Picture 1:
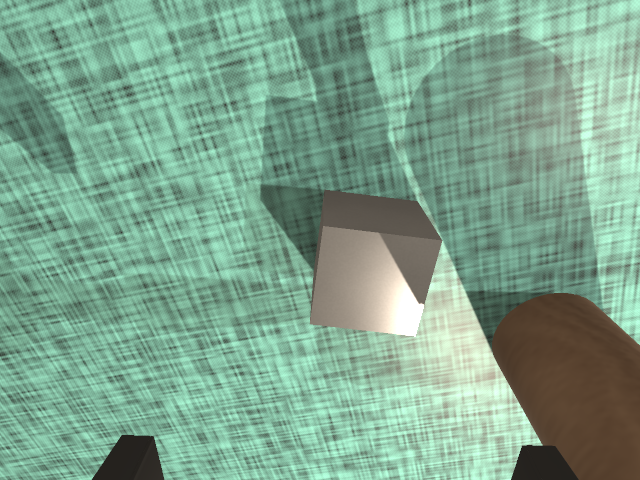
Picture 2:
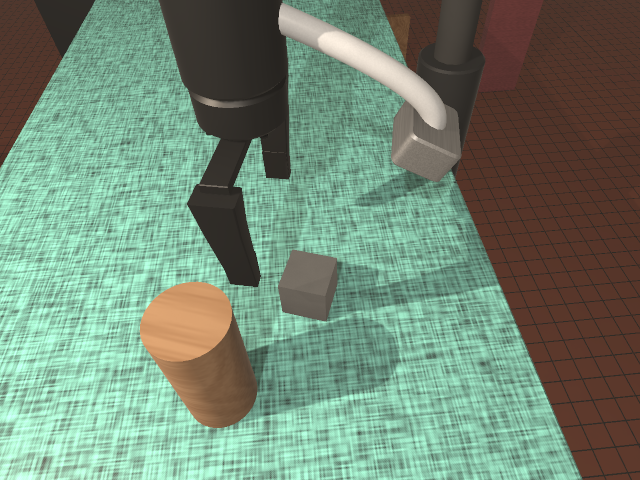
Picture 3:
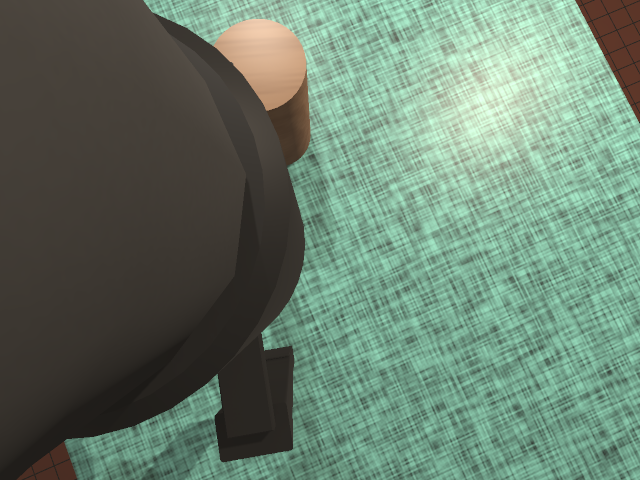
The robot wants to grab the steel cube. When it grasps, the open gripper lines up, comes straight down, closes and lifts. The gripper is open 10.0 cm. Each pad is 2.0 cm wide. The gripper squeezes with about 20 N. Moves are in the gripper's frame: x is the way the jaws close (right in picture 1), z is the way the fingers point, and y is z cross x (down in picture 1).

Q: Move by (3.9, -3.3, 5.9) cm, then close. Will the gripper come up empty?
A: No

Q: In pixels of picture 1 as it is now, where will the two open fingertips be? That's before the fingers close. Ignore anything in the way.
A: (306, 261) and (568, 265)

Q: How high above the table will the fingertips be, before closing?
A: 2.1 cm
